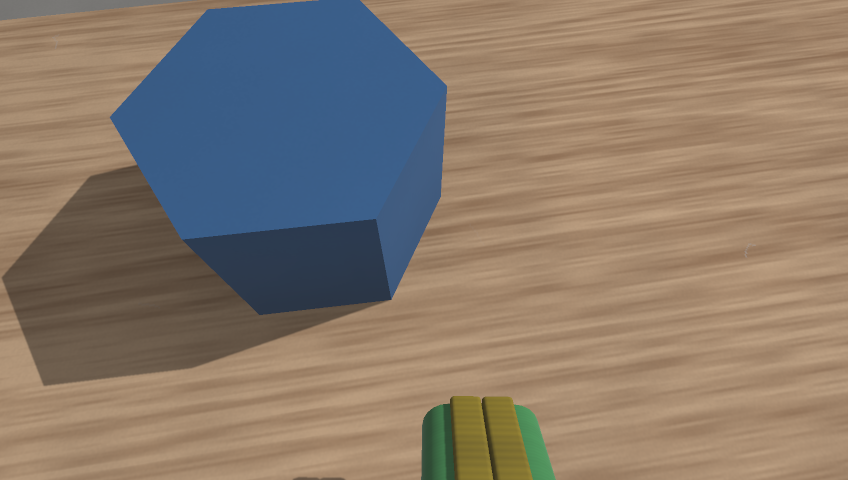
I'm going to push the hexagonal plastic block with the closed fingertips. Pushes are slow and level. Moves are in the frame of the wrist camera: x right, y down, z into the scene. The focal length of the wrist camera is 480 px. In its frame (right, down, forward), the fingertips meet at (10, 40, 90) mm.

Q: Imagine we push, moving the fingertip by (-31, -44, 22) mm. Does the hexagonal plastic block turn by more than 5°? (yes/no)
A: no
